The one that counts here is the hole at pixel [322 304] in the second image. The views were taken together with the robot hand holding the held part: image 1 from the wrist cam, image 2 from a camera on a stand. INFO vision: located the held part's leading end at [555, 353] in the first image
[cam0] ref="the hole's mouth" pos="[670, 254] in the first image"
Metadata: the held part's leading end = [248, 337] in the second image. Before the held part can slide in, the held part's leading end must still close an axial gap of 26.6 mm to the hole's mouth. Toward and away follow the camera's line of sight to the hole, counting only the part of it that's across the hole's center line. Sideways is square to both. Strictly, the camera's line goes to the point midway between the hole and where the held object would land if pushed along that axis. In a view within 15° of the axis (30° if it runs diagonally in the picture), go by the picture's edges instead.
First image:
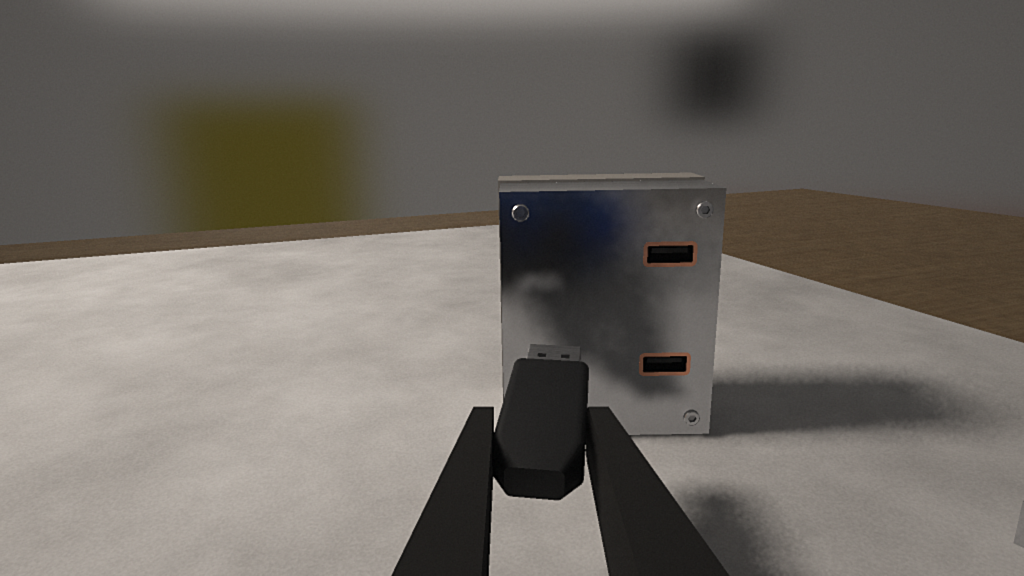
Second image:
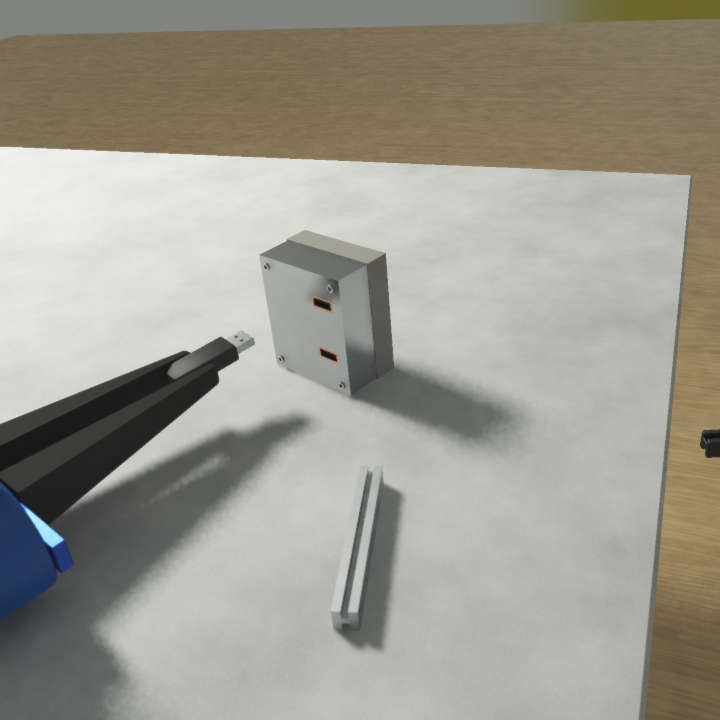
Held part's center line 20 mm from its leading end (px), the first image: [548, 396]
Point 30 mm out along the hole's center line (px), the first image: [702, 282]
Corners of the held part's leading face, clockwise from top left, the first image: [529, 343], [581, 346], [580, 363], [529, 360]
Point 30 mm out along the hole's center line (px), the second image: [281, 328]
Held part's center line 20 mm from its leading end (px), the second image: [217, 354]
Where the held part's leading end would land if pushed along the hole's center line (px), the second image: [283, 316]
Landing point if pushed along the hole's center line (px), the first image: [548, 318]
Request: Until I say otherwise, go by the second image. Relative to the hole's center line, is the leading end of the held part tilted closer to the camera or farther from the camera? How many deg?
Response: 9° closer
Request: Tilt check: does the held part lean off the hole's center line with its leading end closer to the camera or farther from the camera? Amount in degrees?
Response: 9° closer
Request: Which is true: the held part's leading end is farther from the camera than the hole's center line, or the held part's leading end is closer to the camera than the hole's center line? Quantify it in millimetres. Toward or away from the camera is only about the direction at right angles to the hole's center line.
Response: 36.6 mm farther
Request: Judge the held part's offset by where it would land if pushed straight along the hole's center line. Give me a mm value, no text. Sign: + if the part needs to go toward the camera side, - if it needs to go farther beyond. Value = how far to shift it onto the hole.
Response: 36.6
